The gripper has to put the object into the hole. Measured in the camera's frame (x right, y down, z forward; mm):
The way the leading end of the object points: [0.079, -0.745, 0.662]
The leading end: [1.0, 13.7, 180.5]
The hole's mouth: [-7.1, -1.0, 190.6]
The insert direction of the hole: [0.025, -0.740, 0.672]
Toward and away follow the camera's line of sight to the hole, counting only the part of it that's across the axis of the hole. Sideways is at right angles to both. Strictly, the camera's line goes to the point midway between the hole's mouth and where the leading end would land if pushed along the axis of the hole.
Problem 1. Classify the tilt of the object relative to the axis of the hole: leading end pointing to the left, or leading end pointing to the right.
Right
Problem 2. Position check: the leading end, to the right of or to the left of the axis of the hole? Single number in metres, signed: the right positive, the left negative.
+0.0087
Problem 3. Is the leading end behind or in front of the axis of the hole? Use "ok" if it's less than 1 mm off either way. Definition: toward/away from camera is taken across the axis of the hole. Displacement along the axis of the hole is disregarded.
Behind
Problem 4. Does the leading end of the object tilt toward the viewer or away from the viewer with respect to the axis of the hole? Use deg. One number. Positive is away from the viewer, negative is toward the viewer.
-1
